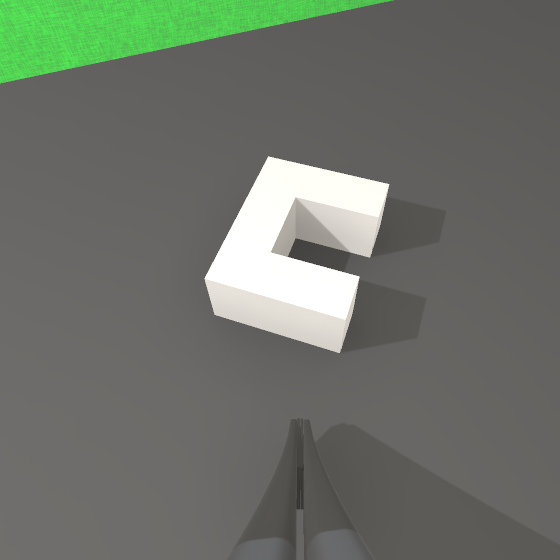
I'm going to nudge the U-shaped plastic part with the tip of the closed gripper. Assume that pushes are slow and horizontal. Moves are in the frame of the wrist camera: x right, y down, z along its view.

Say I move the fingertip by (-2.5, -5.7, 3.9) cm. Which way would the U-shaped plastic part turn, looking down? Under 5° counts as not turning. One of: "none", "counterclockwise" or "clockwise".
clockwise

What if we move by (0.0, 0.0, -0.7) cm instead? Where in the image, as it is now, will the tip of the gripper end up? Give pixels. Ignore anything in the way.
(300, 443)
